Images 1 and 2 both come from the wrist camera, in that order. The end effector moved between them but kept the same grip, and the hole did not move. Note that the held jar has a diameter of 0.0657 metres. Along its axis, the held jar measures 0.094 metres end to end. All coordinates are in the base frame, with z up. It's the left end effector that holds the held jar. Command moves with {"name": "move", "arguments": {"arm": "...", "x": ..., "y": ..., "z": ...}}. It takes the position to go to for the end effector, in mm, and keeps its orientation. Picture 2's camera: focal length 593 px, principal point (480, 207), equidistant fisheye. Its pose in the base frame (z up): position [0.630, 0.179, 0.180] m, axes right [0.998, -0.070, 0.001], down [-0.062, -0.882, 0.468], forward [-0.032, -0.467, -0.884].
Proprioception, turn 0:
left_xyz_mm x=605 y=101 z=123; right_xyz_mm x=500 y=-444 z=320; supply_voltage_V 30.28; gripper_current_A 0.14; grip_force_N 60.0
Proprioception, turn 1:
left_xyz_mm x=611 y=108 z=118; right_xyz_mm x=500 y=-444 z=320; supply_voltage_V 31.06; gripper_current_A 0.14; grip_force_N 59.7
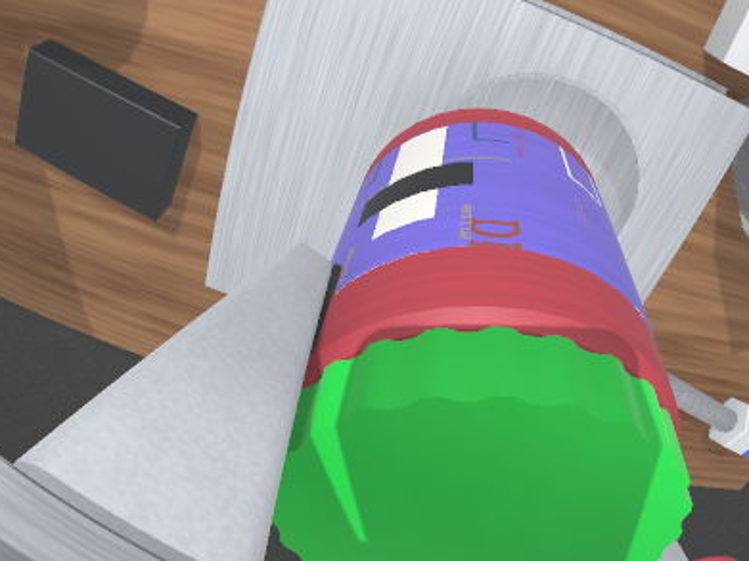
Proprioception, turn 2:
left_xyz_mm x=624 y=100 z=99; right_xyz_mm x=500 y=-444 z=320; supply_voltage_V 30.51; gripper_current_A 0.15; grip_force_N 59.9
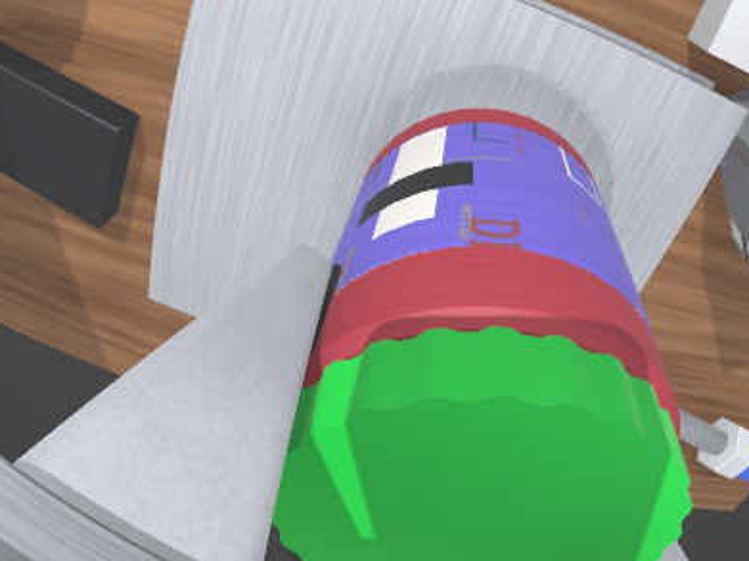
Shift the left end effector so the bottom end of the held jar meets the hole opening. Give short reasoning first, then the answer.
Now at x=624 y=100 z=99
Move by x=3 y=2 z=-11
x: 624 + 3 = 627
y: 100 + 2 = 102
z: 99 - 11 = 88
Answer: {"name": "move", "arguments": {"arm": "left", "x": 627, "y": 102, "z": 88}}
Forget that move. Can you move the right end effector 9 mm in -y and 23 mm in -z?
{"name": "move", "arguments": {"arm": "right", "x": 500, "y": -453, "z": 297}}
